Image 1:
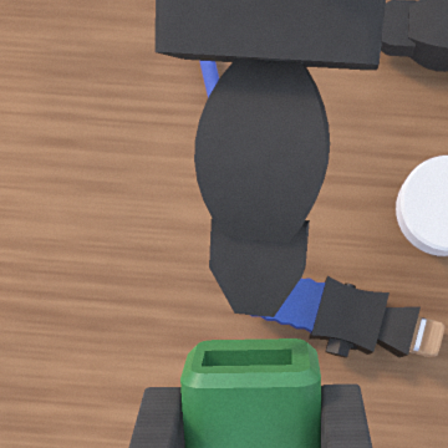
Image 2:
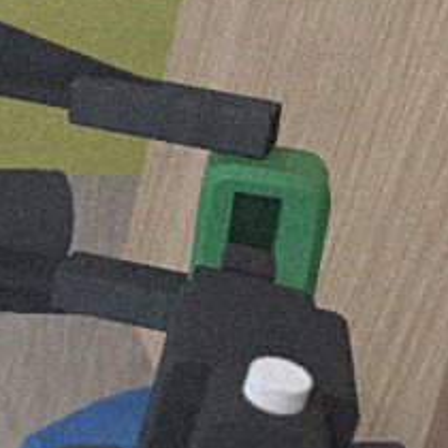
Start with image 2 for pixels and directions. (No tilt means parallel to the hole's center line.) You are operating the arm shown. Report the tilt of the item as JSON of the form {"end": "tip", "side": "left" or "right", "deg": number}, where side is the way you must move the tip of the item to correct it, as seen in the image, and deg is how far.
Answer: {"end": "tip", "side": "right", "deg": 2}
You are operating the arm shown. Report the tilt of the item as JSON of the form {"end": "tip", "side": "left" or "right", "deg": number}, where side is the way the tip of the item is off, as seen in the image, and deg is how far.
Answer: {"end": "tip", "side": "left", "deg": 2}
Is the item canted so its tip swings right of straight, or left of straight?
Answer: Left
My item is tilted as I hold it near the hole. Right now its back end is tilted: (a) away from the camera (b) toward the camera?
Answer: a
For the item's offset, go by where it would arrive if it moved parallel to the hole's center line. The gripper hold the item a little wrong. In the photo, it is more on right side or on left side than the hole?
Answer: Left side
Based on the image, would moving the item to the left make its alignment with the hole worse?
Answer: Yes
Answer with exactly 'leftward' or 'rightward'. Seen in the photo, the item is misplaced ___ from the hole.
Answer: leftward
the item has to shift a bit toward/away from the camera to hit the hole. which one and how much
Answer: toward, 2 mm
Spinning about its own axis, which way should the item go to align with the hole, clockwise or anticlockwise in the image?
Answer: It should go anticlockwise.
